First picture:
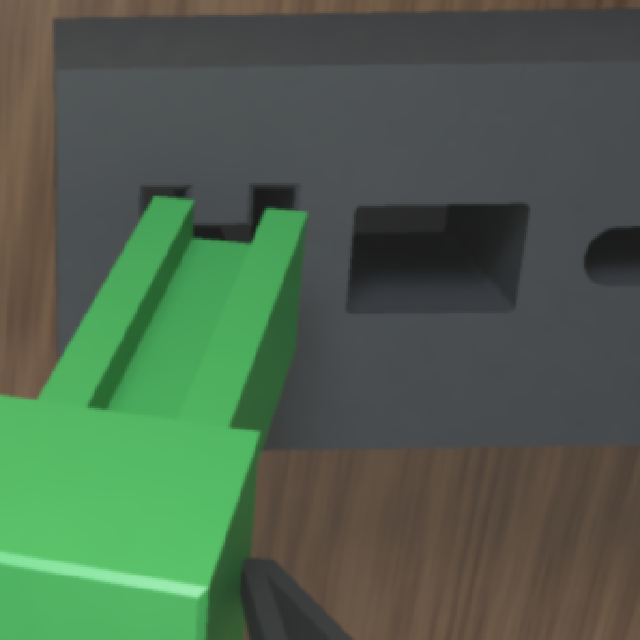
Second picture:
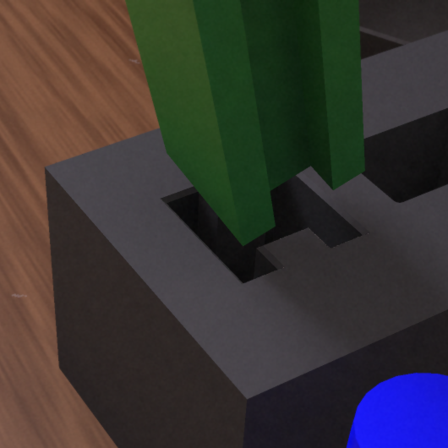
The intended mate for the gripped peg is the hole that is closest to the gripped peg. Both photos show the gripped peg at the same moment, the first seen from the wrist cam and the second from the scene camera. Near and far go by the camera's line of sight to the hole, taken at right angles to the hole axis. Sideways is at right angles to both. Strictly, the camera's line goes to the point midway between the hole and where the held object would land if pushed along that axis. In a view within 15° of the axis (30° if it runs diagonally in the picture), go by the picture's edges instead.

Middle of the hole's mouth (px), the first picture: (217, 263)
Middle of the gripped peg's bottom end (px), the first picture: (225, 274)
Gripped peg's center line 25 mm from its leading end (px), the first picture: (199, 335)
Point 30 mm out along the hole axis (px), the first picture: (235, 312)
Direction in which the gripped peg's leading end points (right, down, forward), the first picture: [0.29, -0.57, 0.77]
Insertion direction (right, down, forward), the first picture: [0.00, -0.45, 0.89]
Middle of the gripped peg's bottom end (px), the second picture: (263, 161)
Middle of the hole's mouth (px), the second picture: (263, 215)
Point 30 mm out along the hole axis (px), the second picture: (273, 94)
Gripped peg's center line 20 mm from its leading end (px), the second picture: (253, 98)
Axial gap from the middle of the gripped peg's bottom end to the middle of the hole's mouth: 12.8 mm
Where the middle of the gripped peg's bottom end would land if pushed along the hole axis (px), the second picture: (259, 210)
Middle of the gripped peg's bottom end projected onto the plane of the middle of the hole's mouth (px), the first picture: (218, 254)
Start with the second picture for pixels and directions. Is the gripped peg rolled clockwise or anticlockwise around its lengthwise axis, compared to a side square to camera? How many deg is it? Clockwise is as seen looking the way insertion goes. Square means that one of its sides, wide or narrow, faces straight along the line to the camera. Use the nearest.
Anticlockwise, 26°
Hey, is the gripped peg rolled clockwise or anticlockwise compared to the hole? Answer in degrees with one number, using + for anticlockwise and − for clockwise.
-1
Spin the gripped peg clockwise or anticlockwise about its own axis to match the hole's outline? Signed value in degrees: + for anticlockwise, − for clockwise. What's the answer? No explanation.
1
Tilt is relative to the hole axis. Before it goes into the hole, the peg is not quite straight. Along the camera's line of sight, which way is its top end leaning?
Toward the camera
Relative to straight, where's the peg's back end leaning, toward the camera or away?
It's leaning toward the camera.
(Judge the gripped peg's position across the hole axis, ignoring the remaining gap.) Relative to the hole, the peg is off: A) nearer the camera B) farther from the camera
B
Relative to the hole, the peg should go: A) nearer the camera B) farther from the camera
A
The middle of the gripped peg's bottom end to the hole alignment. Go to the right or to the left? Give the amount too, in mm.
Right, 0.9 mm
